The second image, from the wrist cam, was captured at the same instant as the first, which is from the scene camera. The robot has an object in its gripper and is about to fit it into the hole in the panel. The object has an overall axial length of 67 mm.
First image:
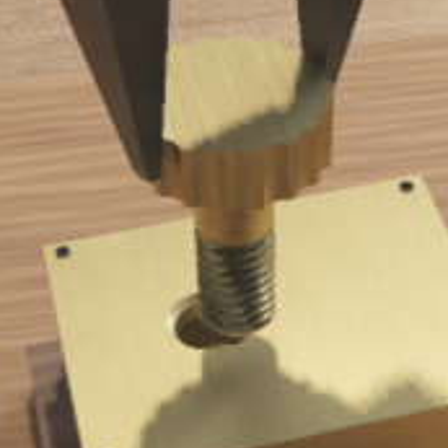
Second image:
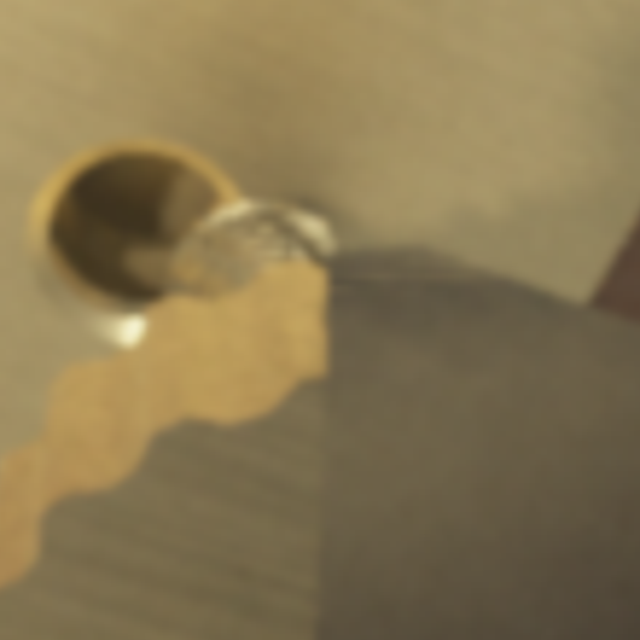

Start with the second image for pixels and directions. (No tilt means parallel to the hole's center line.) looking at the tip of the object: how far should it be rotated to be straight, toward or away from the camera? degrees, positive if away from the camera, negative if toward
-2°

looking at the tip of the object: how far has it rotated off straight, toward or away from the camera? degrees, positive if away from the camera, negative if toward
+2°

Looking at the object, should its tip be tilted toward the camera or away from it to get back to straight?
toward

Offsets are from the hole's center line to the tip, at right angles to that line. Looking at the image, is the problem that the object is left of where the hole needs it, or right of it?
It's right of it.

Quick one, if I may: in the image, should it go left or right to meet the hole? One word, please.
left

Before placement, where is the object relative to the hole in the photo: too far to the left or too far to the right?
It's too far to the right.

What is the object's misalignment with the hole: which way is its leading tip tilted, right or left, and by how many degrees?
Left, 3 degrees

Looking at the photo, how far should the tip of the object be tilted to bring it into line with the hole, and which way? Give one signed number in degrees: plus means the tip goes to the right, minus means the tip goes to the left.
3°
